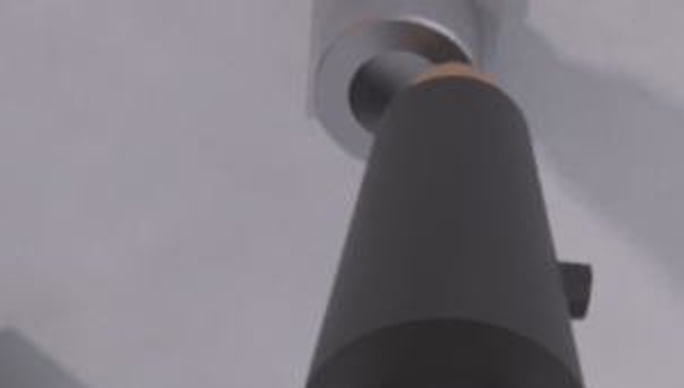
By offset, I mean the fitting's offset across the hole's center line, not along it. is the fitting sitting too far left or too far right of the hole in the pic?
too far right
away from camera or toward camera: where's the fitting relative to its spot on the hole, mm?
toward camera, 1 mm
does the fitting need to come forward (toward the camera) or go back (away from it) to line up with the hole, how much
back, 1 mm
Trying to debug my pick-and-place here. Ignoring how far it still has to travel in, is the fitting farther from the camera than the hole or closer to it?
Closer
